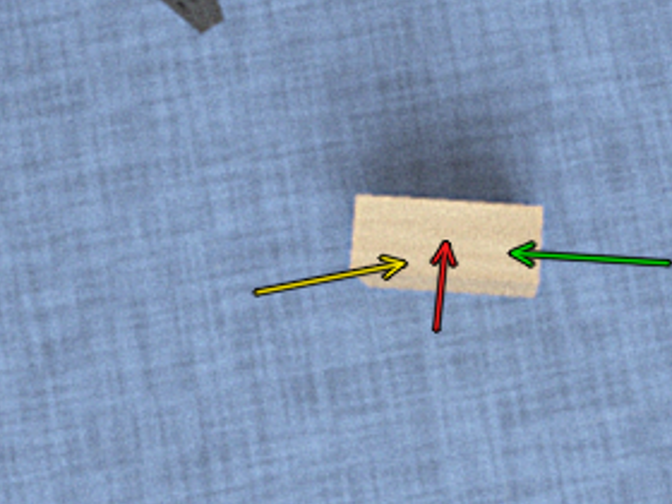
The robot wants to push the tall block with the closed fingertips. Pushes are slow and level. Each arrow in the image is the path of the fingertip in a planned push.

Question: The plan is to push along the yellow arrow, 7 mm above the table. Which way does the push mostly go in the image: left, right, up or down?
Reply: right

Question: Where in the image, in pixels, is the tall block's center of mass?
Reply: (450, 249)

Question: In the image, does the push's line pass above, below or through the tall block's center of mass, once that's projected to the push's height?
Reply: Through it

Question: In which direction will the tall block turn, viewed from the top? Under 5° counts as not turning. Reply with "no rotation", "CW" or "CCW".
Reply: no rotation
